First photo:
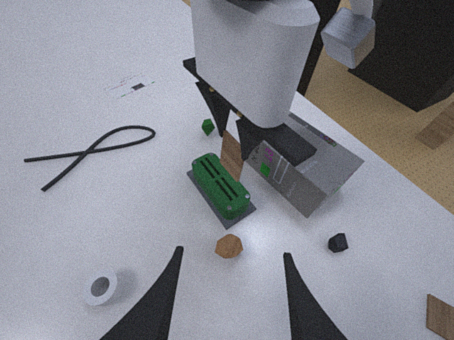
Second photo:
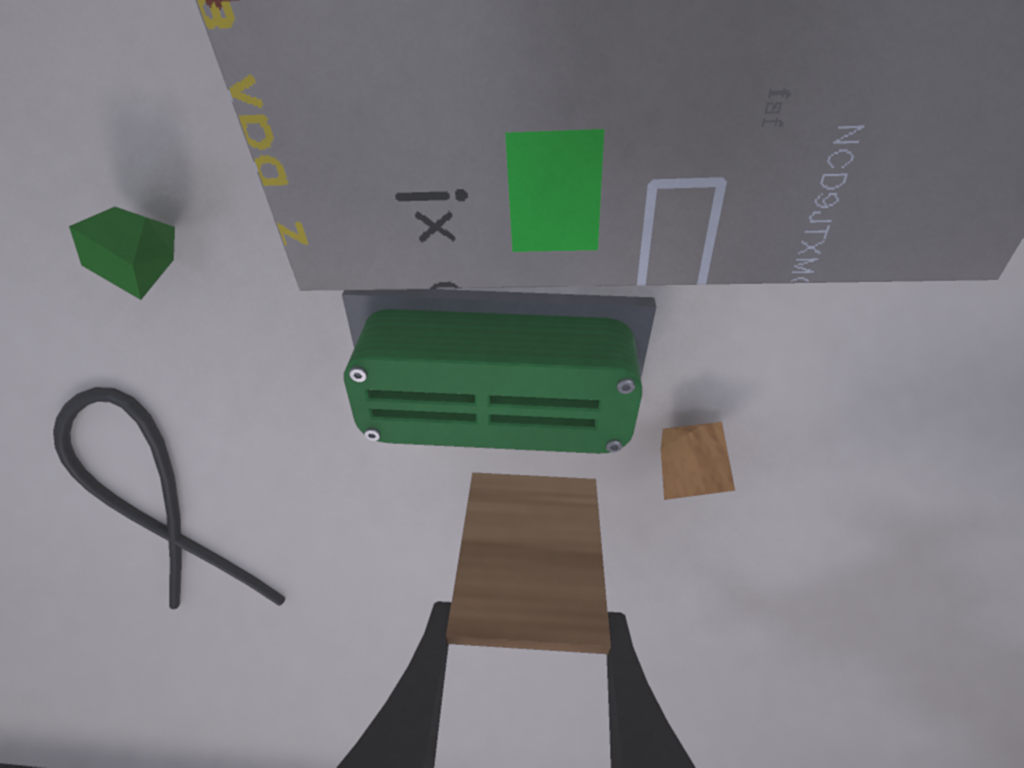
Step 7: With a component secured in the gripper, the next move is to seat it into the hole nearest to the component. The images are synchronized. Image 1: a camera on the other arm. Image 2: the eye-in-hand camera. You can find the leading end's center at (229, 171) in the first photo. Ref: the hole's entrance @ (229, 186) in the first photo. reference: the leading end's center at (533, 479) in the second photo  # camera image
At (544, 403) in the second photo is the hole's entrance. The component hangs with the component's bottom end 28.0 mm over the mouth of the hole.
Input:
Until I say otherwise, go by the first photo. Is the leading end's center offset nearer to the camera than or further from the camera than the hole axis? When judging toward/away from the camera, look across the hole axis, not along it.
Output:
further
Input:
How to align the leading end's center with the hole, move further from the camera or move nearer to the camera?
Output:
nearer
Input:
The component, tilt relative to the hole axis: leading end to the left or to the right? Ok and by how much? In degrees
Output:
left, 4°
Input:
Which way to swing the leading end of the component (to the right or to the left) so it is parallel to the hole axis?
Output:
right
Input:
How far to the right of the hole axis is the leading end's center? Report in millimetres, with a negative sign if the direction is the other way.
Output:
-2
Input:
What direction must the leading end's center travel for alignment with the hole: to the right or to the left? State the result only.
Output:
right
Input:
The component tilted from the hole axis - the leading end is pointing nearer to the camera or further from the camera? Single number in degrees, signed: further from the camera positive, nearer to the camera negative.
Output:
-4
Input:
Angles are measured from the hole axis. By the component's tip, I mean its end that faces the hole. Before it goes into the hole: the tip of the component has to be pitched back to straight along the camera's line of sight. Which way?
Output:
Away from the lens
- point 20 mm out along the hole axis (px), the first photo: (230, 176)
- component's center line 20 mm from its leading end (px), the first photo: (231, 158)
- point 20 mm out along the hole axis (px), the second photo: (542, 455)
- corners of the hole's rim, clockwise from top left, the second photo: (489, 396), (599, 401), (598, 410), (489, 405)
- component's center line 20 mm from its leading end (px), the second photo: (531, 542)
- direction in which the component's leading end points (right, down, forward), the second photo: [0.06, -0.59, 0.80]
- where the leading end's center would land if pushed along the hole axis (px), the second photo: (536, 403)
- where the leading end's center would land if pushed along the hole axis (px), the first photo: (228, 185)
